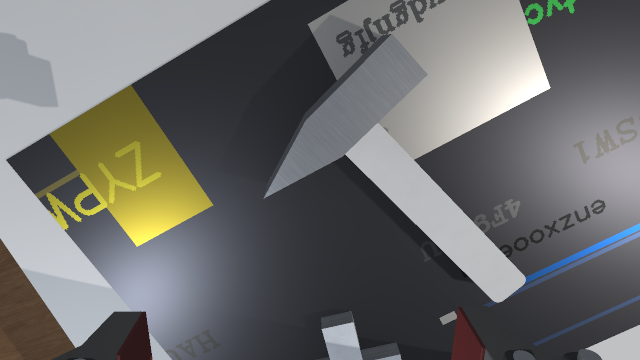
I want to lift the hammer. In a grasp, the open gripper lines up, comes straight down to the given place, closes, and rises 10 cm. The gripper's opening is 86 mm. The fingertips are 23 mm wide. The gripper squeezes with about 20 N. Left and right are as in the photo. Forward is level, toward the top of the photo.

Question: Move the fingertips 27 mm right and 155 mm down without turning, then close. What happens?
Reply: A finger hits the hammer on the way in.

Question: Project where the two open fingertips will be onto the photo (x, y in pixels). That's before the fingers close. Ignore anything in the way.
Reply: (279, 178) and (412, 177)
